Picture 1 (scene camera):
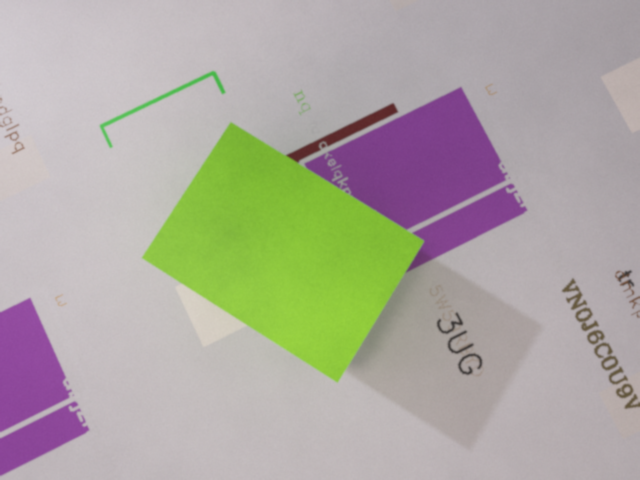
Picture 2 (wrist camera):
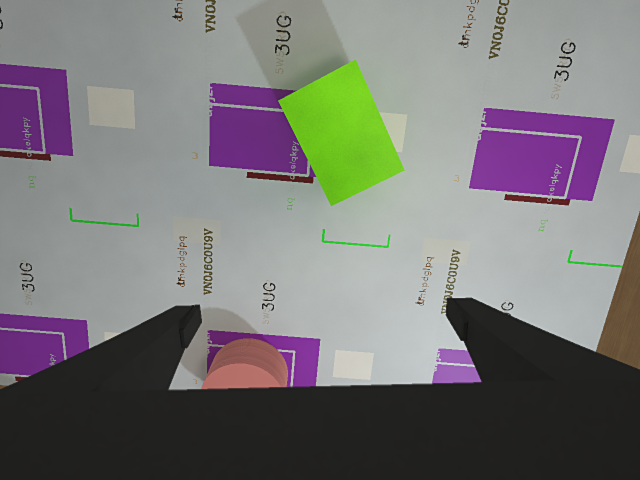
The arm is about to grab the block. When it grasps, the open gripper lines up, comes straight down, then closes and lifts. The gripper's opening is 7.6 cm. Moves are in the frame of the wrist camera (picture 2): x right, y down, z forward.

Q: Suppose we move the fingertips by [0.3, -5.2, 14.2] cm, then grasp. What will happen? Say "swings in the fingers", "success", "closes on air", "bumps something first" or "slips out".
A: slips out

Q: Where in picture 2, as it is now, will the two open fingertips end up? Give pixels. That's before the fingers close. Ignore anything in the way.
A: [267, 194] and [386, 191]
